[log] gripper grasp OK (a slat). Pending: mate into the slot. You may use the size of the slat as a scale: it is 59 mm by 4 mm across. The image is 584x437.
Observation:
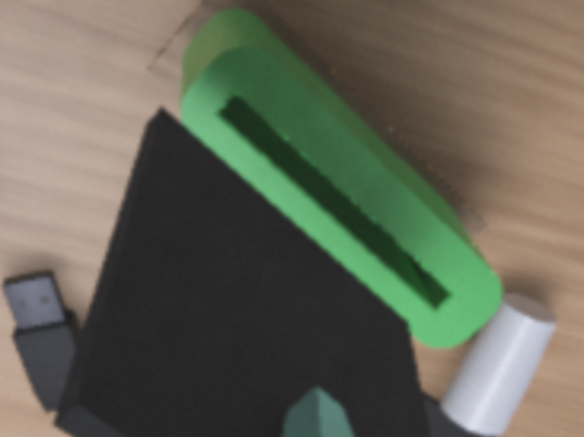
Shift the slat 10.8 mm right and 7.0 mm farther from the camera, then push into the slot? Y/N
No. Tilt the slat's rear end 6 degrees right and 4 degrees closer to the camera, pivoting on its leading end. Then make that move, and push it straight in.
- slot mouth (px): (343, 210)
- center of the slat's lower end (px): (286, 229)
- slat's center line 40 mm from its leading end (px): (287, 361)
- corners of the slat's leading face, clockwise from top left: (162, 104), (408, 321), (392, 334), (146, 123)
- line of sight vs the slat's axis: 27 degrees
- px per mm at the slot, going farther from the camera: 4.9
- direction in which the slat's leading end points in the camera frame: [0.00, -0.62, 0.78]
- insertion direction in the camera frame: [-0.09, -0.54, 0.84]
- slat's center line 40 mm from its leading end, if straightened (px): (313, 337)
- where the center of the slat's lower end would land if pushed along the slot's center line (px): (278, 196)
